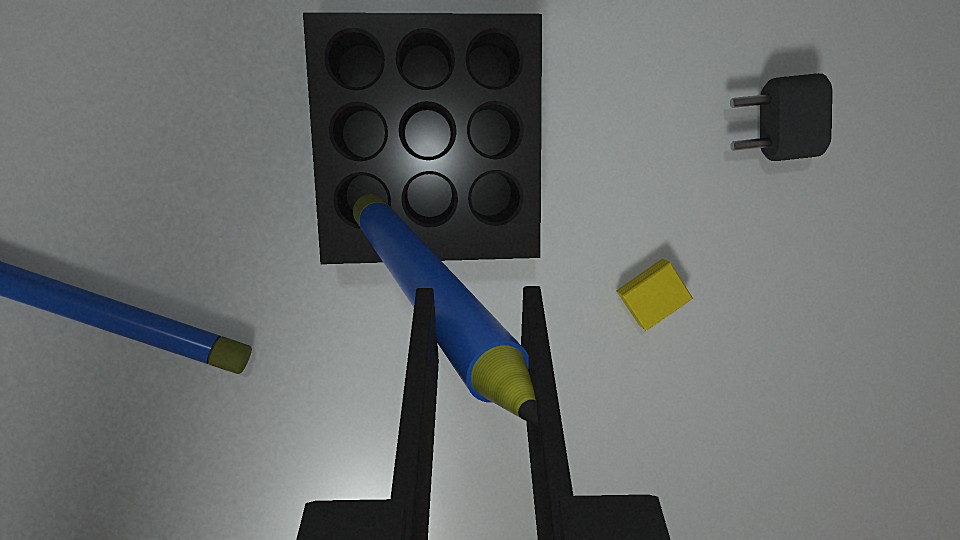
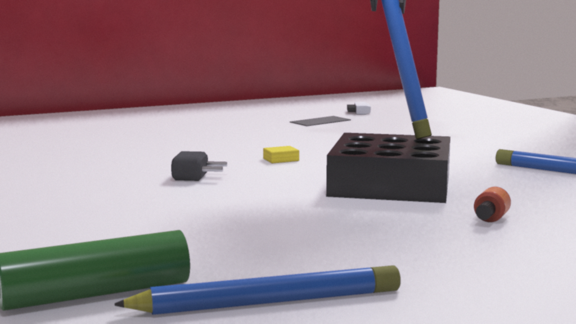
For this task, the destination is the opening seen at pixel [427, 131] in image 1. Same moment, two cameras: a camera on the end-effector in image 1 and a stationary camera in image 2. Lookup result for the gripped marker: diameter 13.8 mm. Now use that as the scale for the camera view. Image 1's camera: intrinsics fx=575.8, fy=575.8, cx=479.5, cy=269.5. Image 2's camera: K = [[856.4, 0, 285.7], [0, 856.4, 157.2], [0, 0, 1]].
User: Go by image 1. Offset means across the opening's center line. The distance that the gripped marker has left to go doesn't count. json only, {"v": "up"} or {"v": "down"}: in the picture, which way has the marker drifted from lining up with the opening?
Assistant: {"v": "down"}
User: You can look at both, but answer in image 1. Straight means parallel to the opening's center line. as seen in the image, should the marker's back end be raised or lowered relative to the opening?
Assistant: it should be raised.
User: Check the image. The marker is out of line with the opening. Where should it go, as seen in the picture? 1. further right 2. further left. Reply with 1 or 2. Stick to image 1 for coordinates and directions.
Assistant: 1
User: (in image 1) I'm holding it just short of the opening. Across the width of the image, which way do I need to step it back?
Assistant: To the right.
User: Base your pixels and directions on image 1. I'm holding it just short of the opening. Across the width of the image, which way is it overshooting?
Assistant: To the left.
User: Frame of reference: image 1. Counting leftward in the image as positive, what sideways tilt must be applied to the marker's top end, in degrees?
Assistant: 16.2°
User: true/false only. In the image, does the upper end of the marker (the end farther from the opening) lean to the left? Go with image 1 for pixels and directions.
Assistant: false
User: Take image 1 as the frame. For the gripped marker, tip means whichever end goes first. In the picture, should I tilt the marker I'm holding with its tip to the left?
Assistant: No
